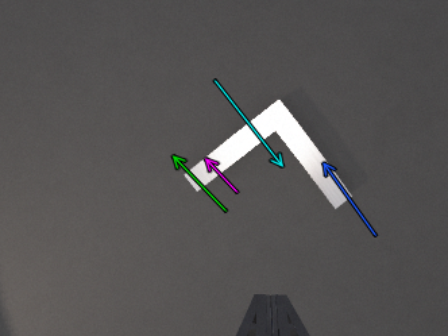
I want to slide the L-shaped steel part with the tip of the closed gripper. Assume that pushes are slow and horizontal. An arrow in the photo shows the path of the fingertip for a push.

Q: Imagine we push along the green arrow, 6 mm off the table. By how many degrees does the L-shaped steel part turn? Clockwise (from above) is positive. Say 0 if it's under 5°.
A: 24
